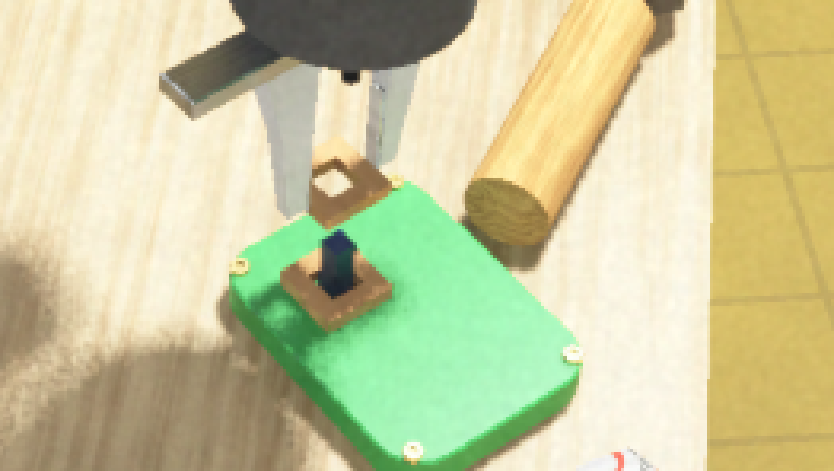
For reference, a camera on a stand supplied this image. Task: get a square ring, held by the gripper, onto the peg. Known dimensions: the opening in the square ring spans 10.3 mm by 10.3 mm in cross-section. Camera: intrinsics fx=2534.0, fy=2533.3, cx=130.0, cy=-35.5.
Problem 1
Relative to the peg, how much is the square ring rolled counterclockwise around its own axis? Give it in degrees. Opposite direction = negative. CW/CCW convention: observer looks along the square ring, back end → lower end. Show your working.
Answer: Across its lower end, its midline runs from [299, 207] to [364, 170]
Matched to the peg, that would run from [298, 206] to [365, 171]
So it's rolled about 2° counterclockwise
Answer: 2
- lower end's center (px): [332, 189]
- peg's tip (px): [338, 241]
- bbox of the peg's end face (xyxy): [320, 228, 356, 255]
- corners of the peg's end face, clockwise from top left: [320, 239], [340, 228], [356, 244], [336, 255]
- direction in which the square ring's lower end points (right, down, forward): [0.00, 0.75, 0.66]
